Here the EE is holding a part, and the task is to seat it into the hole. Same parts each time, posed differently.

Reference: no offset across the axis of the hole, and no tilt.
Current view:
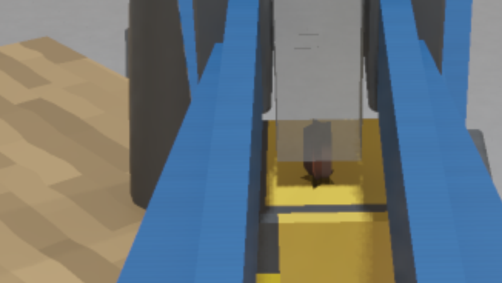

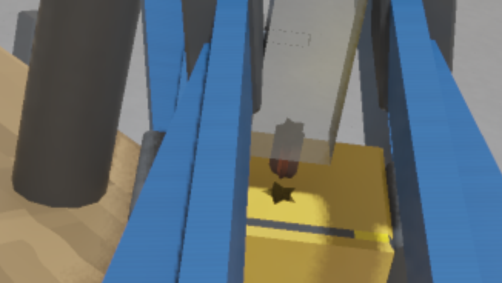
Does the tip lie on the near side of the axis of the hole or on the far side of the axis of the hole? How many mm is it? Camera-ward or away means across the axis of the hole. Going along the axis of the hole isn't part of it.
Far side, 2.1 mm
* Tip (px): (282, 173)
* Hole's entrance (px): (280, 193)
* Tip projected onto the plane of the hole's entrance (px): (280, 183)
